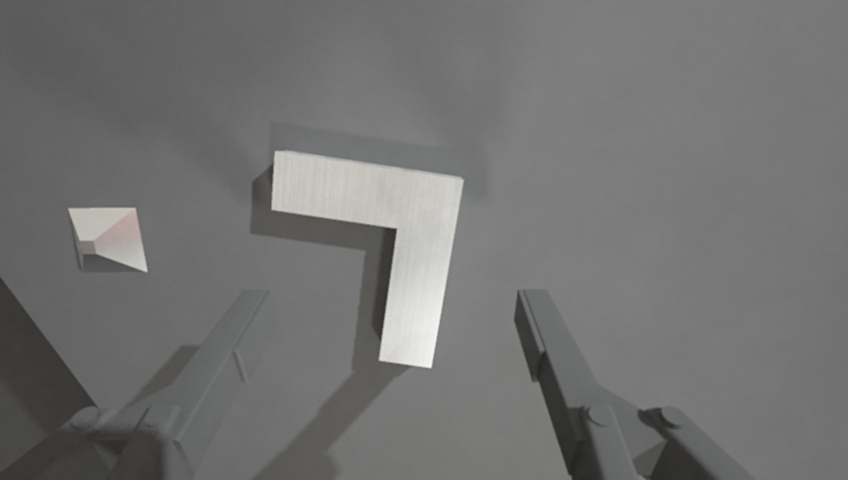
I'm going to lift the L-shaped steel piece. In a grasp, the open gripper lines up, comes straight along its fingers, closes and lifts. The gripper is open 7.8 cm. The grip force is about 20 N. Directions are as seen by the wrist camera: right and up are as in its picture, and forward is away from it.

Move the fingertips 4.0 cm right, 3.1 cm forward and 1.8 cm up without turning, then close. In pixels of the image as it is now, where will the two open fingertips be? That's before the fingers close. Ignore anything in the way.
(402, 249) and (595, 248)

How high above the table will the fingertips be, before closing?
0.9 cm

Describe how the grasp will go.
A finger hits the L-shaped steel piece on the way in.

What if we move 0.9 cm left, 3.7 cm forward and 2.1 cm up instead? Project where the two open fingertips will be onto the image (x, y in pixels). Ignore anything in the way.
(288, 241) and (473, 240)

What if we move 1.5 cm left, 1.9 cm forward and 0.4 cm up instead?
(255, 284) and (462, 284)

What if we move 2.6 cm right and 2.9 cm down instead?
(355, 394) and (594, 394)

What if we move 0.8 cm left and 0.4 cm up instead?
(253, 292) and (492, 292)

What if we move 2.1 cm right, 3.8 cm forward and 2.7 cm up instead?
(359, 225) and (544, 224)
